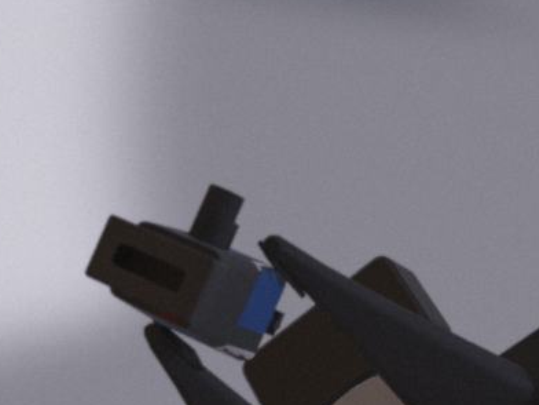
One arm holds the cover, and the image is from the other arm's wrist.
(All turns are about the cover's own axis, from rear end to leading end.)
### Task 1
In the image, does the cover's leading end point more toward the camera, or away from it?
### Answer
Toward
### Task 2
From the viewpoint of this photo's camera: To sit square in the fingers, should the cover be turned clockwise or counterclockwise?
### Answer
Clockwise
